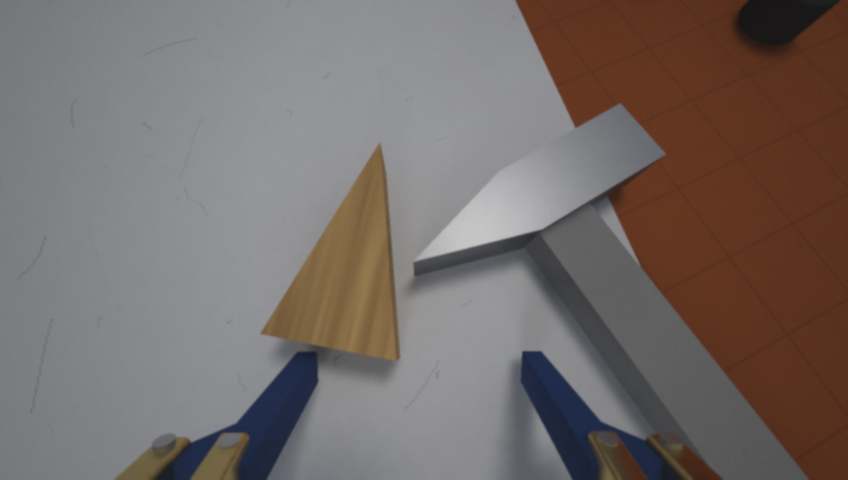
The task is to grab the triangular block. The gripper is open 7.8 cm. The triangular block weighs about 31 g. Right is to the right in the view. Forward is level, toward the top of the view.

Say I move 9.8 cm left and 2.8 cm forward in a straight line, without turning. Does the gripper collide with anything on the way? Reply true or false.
true
